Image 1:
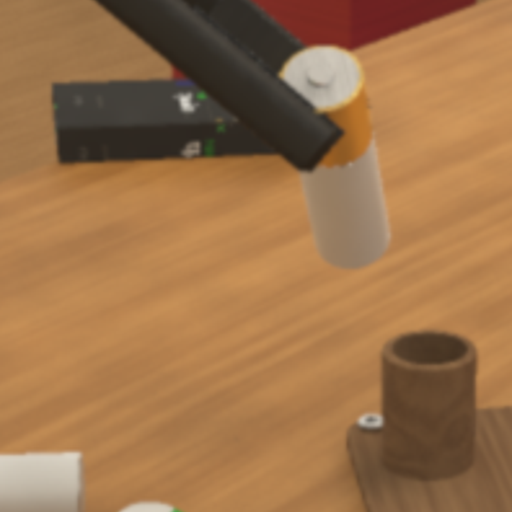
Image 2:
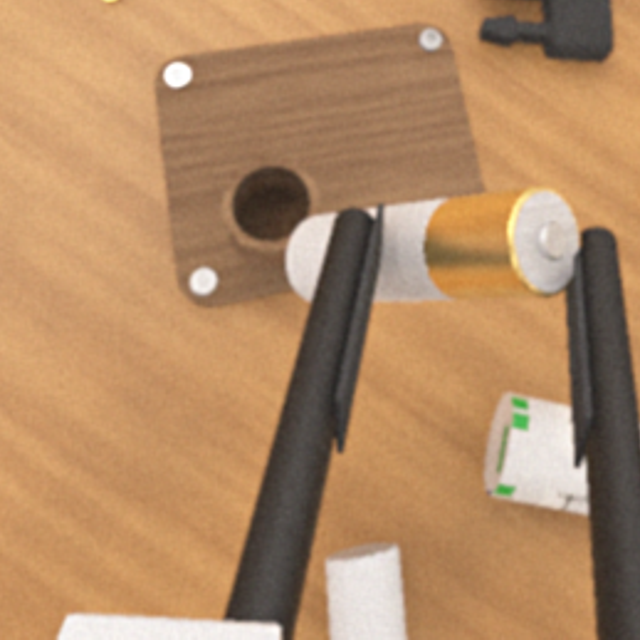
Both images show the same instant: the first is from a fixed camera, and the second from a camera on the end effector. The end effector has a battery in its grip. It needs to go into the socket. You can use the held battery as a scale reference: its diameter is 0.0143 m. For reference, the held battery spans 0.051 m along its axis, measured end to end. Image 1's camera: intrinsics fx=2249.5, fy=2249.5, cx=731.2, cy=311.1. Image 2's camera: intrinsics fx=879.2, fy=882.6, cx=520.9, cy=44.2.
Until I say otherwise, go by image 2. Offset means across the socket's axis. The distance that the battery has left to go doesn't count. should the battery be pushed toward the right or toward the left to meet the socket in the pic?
toward the left
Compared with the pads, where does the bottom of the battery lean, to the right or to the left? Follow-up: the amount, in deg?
43.9° left
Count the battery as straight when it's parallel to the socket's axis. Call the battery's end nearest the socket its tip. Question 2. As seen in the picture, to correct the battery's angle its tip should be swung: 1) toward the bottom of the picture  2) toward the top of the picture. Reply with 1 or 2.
1
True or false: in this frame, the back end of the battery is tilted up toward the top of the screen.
False
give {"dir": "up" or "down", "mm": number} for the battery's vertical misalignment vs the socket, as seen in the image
{"dir": "down", "mm": 14.1}
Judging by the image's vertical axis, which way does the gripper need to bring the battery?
Up
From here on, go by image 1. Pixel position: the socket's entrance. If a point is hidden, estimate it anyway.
[429, 348]
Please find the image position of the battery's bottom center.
[352, 238]
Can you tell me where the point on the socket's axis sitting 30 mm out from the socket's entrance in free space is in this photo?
[431, 209]
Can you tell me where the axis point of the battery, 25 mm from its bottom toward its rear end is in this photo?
[337, 162]
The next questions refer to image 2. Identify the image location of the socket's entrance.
[271, 203]
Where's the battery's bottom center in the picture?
[321, 258]
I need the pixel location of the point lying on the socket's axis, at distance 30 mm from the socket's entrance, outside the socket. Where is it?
[269, 168]
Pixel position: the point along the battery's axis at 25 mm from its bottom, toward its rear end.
[421, 250]
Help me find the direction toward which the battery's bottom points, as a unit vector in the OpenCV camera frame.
[-0.74, 0.20, 0.64]
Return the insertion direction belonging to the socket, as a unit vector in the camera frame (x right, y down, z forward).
[-0.24, 0.36, 0.90]
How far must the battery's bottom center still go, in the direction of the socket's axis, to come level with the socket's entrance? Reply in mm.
27.2 mm
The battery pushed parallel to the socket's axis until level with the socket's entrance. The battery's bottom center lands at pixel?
[316, 277]
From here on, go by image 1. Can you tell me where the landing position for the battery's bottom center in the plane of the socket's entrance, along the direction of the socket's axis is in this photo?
[353, 367]
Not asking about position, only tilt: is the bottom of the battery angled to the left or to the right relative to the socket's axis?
right
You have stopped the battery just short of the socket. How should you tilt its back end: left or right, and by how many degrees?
Right, 5.4°
